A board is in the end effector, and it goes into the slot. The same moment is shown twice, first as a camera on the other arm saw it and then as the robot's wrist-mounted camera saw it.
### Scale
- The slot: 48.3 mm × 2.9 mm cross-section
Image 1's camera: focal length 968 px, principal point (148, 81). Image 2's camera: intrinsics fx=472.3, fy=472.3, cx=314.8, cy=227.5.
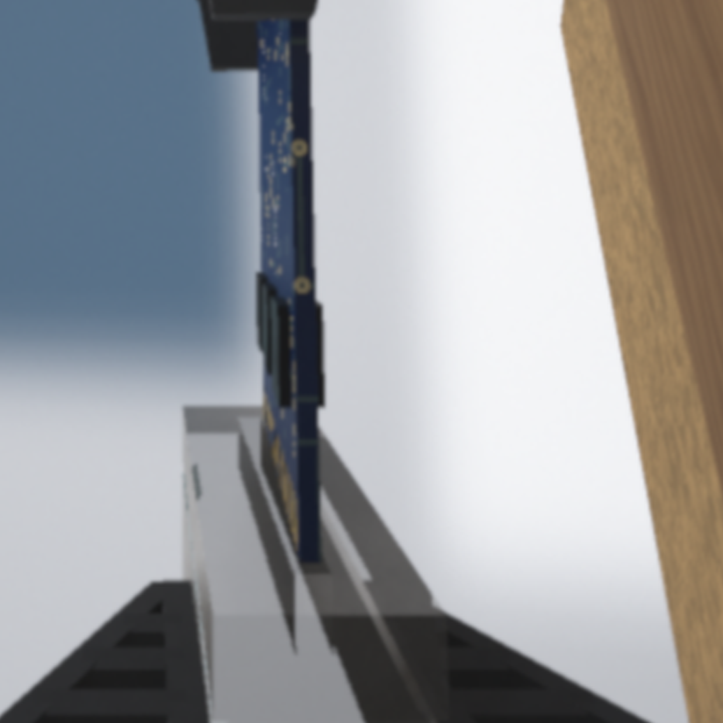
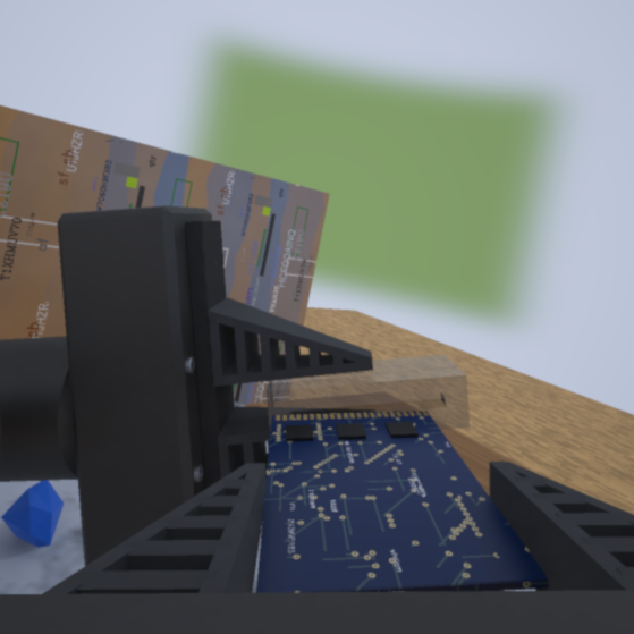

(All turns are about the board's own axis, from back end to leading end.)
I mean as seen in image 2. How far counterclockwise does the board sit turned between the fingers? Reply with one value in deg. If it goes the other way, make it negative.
0
